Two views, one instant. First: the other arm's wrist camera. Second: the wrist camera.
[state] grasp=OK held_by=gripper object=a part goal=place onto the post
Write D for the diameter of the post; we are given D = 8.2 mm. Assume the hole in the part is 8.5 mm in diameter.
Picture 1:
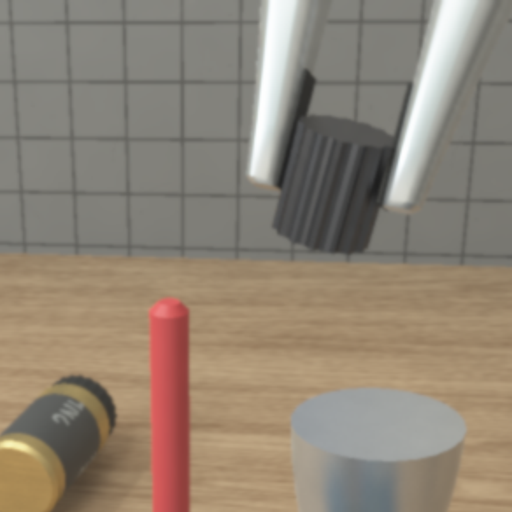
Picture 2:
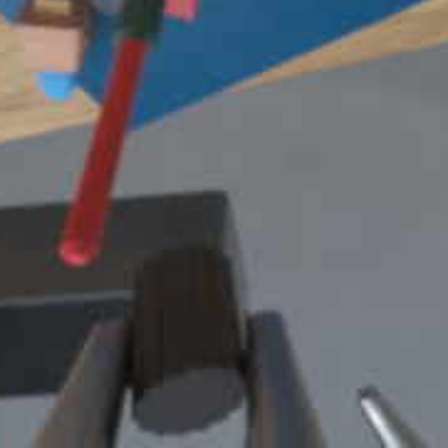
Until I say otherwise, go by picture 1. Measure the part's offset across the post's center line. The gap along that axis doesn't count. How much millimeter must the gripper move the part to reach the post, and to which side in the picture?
29.8 mm to the left
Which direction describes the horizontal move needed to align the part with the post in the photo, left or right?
Left
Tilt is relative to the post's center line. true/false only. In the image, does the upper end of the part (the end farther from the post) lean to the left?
false
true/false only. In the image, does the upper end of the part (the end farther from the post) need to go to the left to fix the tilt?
true
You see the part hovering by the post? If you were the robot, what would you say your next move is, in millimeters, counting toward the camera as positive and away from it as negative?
+4.3 mm
